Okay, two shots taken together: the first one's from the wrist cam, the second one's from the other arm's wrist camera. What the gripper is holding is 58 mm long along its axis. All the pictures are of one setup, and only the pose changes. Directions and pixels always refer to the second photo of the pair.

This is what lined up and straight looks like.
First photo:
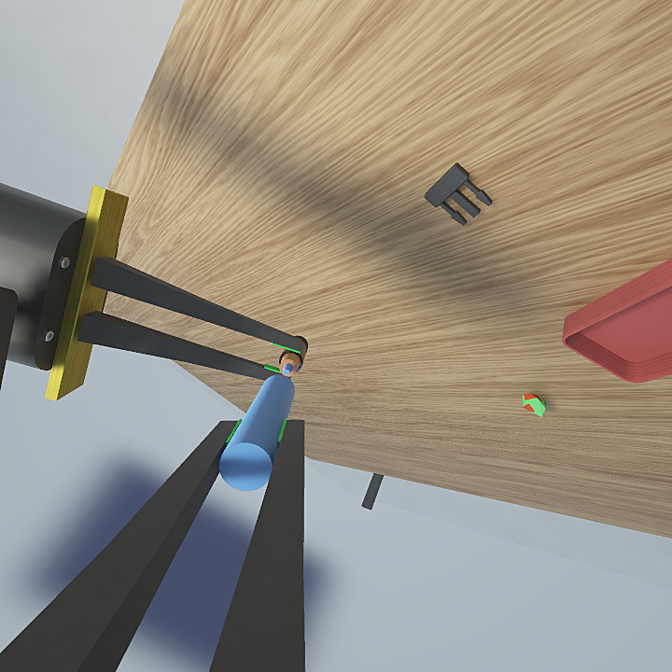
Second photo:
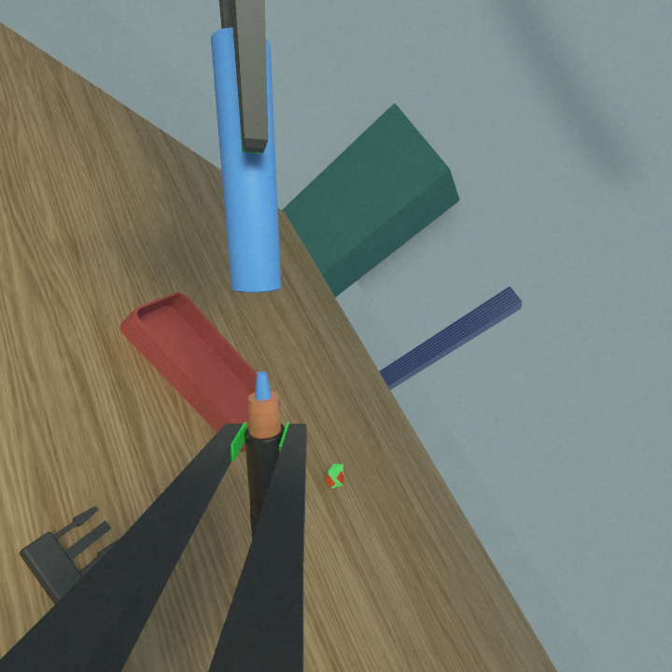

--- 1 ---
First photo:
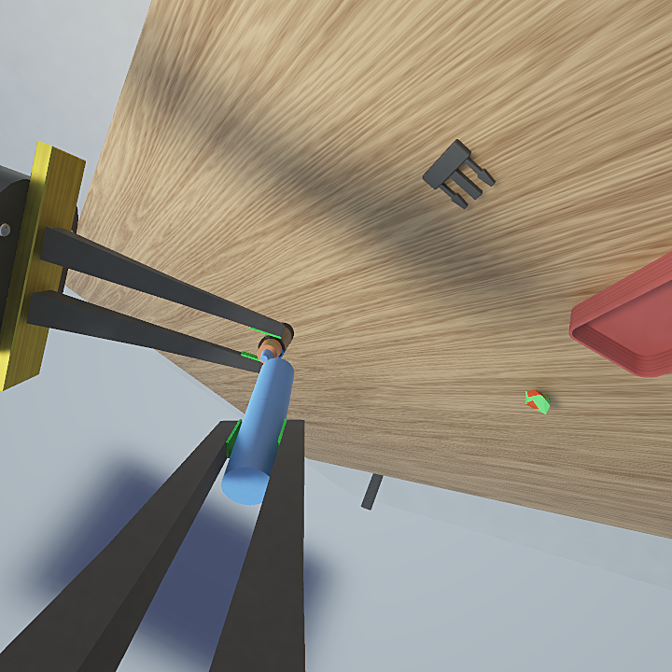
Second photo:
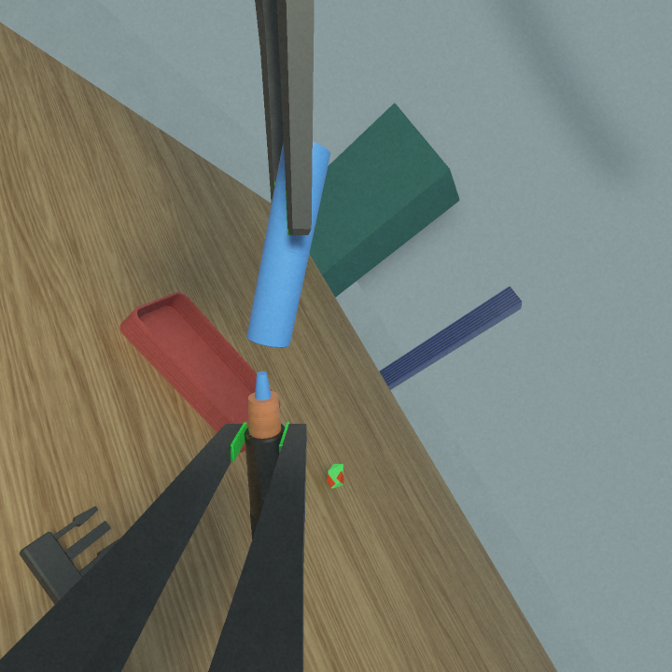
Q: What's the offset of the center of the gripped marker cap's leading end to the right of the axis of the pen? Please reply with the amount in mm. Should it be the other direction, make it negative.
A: +2.6
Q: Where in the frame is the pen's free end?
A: (261,373)
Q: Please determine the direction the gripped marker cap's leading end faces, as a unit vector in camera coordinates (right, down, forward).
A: [-0.23, 0.96, 0.19]
